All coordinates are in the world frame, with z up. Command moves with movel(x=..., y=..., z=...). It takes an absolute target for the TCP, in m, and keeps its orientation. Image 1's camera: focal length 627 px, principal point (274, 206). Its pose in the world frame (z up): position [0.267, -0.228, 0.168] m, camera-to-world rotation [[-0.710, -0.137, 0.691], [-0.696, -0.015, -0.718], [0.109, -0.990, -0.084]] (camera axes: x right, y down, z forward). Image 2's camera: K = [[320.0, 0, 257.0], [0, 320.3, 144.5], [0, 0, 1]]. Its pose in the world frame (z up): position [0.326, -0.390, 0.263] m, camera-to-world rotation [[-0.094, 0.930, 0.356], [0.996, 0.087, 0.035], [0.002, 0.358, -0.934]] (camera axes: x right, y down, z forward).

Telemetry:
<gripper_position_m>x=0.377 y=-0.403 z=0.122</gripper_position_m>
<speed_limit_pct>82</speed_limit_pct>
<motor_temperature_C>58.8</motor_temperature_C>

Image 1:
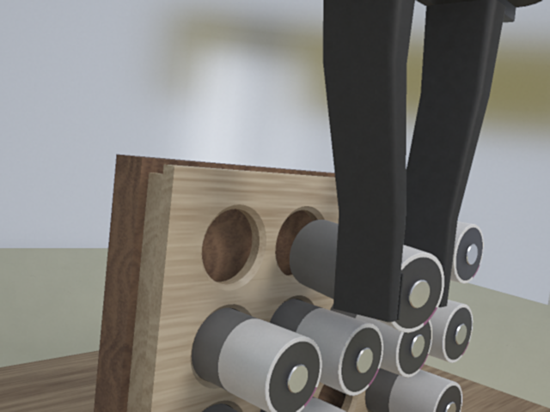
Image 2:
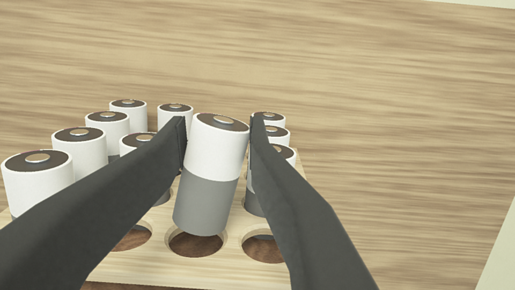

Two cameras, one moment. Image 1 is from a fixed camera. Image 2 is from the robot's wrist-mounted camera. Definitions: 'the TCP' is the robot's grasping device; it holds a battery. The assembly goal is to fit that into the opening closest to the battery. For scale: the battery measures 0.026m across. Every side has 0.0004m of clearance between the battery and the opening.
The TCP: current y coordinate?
-0.403 m
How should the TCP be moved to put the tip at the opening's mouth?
movel(x=0.385, y=-0.404, z=0.124)
